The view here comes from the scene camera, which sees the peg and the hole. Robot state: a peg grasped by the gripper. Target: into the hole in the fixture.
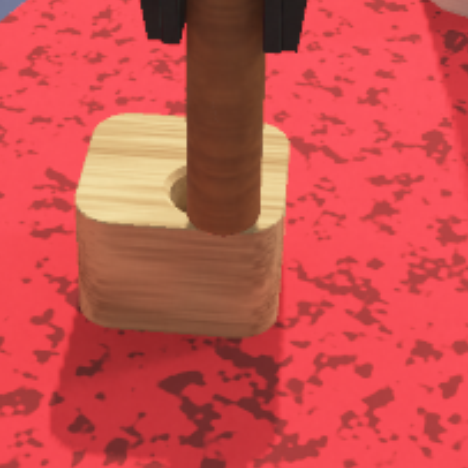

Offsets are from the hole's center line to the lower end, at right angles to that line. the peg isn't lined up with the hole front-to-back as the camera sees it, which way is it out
forward, toward the camera
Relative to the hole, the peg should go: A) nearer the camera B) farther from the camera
B
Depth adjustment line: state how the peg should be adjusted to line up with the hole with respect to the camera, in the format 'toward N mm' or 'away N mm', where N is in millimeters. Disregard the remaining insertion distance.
away 15.3 mm
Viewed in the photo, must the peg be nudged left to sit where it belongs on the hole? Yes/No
Yes
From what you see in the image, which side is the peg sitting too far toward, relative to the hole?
The right
